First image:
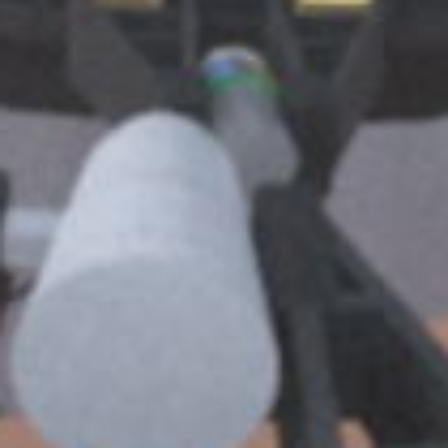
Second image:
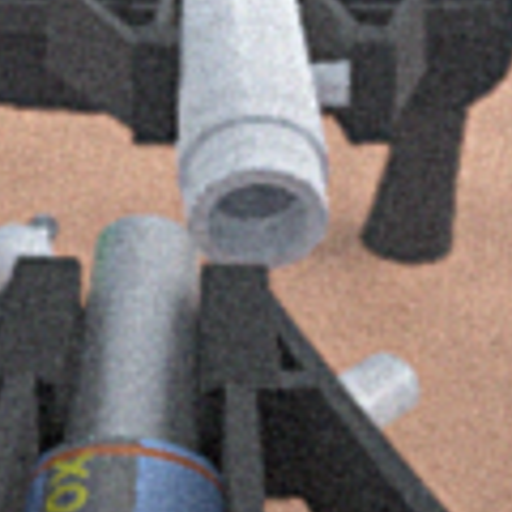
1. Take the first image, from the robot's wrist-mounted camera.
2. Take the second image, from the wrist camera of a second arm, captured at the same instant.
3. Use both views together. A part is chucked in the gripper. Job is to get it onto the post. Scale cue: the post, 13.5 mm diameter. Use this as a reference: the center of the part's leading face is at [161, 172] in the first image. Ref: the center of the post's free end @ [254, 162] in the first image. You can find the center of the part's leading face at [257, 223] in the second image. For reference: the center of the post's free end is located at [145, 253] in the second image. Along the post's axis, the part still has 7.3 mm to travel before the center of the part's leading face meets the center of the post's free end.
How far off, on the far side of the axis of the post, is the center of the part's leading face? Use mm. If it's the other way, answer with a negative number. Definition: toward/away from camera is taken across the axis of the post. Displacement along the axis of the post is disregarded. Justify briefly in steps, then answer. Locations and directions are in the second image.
The second image: leading end at [257, 223], post at [145, 253]
The first image: leading end at [161, 172], post at [254, 162]
Let g be the gap along the axis, d the offset away from the second image's camera, and s the offset to the right in the second image
s ≈ 14.6 mm
In the second image it looks 5.1 mm out along the axis: 0.65 g - 0.76 d + 0.06 s = 5.1
In the first image it looks -2.4 mm out along the axis: 0.25 g + 0.91 d - 0.33 s = -2.4
Solving: g = 7.3 mm, d = 0.7 mm
Answer: 0.7
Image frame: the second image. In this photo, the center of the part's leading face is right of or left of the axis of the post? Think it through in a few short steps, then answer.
Leading end at [257, 223], post at [145, 253]
Gap along the axis ≈ 7.3 mm
Pushed straight on, it lands at [260, 256]
Its miss has a component of 114.9 px right
Scale that way ≈ 7.86 px/mm
Offset = 114.9 / 7.86 = 14.6 mm
Answer: Right
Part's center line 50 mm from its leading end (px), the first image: [151, 283]
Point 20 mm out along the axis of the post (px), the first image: [264, 195]
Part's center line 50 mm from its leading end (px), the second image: [242, 53]
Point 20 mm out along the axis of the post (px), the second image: [152, 168]
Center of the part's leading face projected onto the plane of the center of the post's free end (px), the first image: [162, 161]
